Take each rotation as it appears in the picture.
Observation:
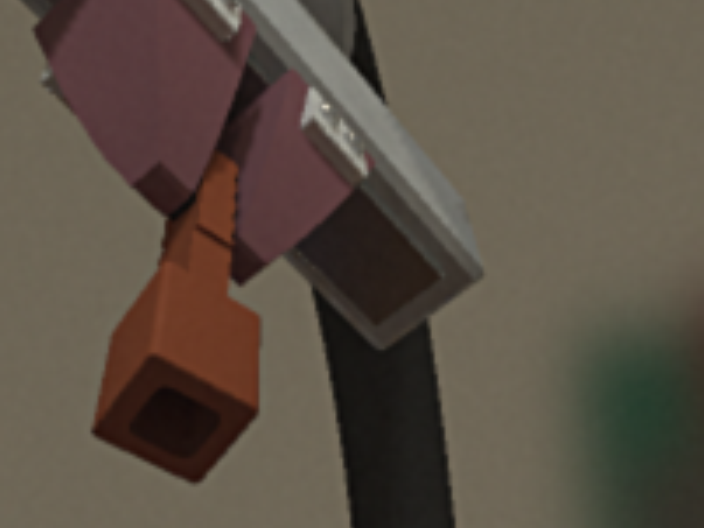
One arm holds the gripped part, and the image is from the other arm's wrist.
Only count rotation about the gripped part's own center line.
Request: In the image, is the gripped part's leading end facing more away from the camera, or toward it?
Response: Toward
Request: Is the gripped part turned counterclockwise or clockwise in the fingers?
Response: Counterclockwise
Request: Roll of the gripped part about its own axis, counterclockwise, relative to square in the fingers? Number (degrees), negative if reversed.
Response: +12.4
